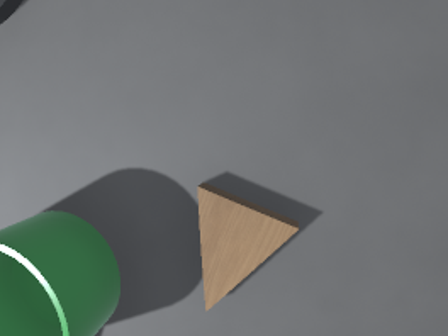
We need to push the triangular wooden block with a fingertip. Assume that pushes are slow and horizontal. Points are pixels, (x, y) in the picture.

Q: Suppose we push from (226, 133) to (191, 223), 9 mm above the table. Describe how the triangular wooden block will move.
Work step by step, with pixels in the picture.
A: In the picture, it goes mostly down.
The center of mass is at (234, 240).
The push's line passes left of the center of mass.
Pushing down, left of the center of mass, turns it counterclockwise.
Answer: It slides, and turns counterclockwise by about 40° (seen from above).
